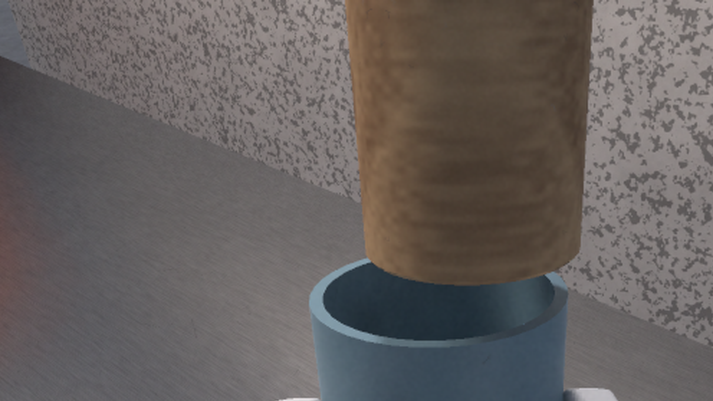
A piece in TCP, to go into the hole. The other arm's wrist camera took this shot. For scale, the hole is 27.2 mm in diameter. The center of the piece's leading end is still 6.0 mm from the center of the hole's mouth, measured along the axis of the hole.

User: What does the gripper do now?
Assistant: Shift the piece 3.9 mm left and 3.3 mm away from the camera. Then guide it straight in.

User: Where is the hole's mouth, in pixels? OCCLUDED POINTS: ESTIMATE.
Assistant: (438, 290)

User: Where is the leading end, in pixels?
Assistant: (472, 249)

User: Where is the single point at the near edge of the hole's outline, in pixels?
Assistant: (437, 340)

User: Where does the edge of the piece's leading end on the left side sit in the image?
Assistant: (371, 252)

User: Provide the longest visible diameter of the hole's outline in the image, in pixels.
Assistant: 232 px

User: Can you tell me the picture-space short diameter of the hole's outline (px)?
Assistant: 89 px

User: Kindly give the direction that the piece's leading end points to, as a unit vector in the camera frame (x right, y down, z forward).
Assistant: [0.03, 0.89, 0.46]

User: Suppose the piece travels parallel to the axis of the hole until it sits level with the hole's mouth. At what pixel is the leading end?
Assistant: (473, 300)

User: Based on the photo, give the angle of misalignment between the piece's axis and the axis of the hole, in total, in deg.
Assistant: 1°

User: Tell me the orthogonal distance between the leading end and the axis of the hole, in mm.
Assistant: 5.2 mm
